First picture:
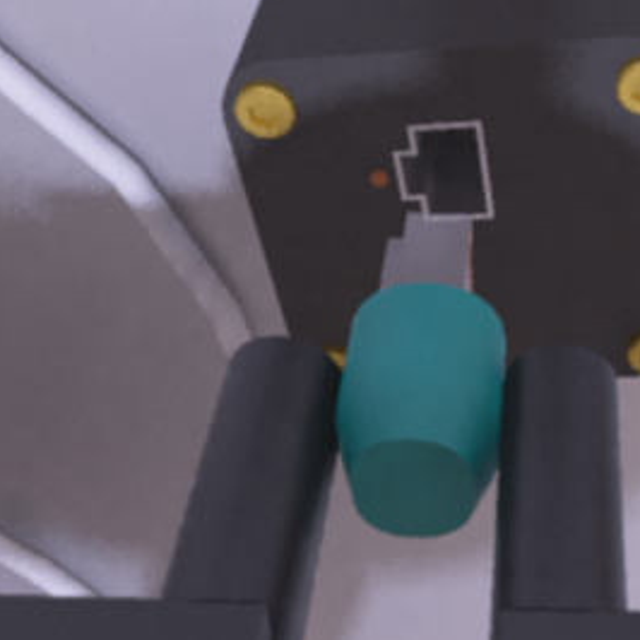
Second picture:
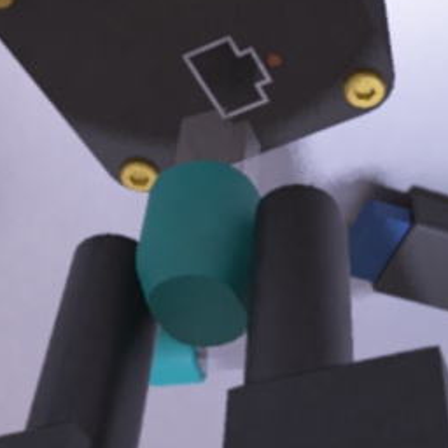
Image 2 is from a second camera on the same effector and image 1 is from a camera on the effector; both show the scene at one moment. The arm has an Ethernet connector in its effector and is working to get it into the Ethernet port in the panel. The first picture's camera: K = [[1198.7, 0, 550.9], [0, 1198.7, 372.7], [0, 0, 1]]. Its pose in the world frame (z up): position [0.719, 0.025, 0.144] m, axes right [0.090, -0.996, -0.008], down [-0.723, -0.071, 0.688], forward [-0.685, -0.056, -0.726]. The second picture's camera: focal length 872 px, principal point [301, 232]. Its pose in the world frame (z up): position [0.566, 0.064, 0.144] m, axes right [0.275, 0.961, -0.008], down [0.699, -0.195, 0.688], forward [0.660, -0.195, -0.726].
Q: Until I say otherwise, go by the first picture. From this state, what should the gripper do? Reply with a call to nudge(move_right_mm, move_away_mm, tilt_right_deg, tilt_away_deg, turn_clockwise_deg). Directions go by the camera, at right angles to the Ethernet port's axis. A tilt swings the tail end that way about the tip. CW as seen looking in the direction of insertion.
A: nudge(0.1, 0.3, 0, 0, -6)
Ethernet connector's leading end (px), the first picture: [441, 256]
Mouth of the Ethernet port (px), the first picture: [451, 173]
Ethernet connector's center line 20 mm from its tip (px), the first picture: [425, 385]
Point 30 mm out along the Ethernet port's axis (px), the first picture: [431, 343]
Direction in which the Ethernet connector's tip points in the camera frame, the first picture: [0.01, -0.69, 0.73]
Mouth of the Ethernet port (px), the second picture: [226, 78]
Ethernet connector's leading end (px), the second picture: [219, 142]
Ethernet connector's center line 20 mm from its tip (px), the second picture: [208, 235]
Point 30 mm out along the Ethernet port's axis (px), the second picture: [211, 202]
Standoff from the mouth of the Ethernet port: 16.3 mm
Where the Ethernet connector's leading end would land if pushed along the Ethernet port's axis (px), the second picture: [227, 80]
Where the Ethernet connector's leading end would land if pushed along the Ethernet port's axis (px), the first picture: [451, 170]
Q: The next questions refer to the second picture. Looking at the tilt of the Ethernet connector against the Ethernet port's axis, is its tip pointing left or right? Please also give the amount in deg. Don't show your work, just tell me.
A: 0.0 degrees
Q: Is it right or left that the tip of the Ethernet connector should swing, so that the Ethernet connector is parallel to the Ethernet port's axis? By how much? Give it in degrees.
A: 0.0 degrees
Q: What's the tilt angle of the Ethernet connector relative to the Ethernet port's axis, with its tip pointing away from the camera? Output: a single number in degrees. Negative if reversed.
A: 0.0
